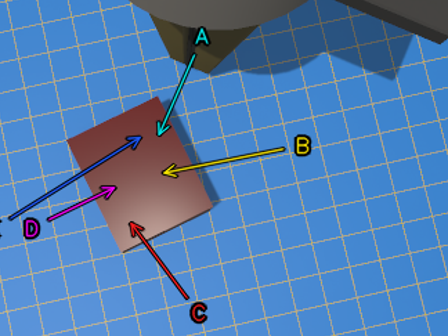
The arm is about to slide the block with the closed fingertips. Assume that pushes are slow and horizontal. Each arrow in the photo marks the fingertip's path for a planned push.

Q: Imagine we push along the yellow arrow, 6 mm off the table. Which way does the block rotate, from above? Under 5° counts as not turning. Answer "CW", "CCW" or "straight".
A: straight
